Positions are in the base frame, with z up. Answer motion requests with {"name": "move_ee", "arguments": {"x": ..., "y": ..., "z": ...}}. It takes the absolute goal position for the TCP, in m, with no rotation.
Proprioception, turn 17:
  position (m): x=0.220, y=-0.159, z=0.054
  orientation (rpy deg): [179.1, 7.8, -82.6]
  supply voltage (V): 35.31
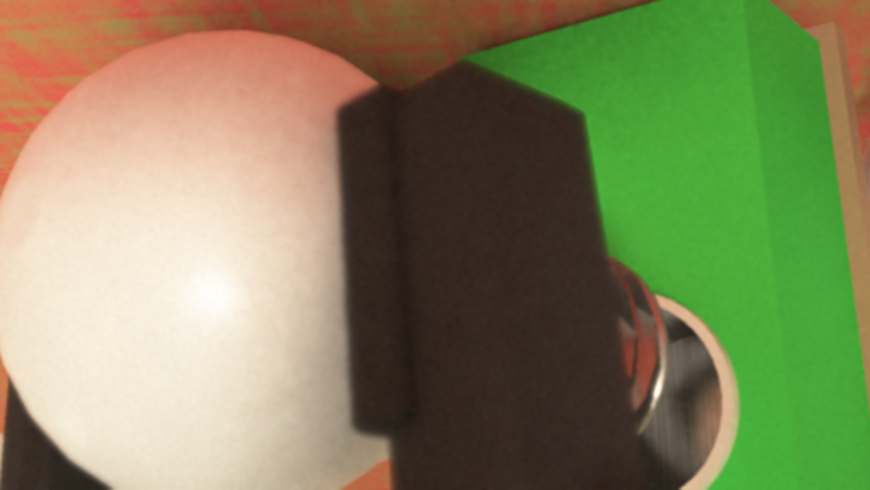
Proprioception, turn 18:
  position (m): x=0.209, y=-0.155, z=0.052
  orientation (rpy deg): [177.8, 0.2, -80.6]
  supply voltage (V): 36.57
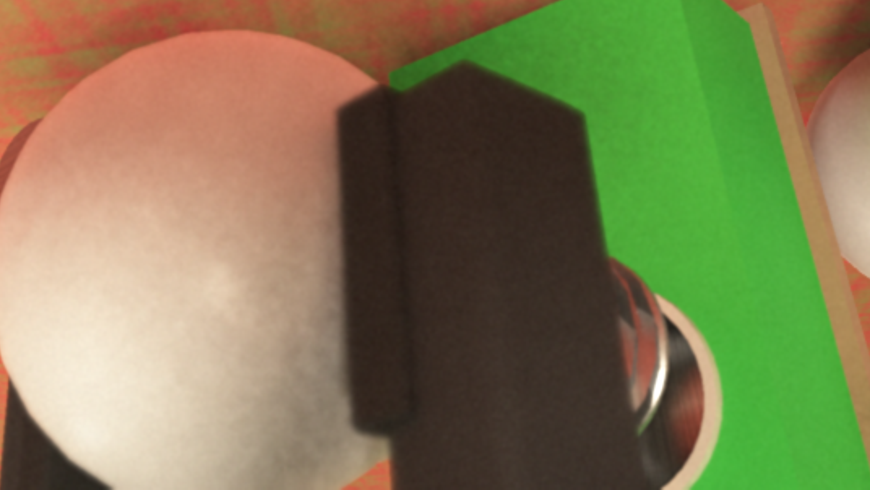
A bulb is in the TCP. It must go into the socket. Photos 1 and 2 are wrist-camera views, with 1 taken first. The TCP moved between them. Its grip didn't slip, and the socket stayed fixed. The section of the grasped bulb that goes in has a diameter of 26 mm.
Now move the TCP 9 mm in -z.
{"name": "move_ee", "arguments": {"x": 0.209, "y": -0.155, "z": 0.043}}
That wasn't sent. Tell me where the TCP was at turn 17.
x=0.220, y=-0.159, z=0.054
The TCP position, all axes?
x=0.209, y=-0.155, z=0.052
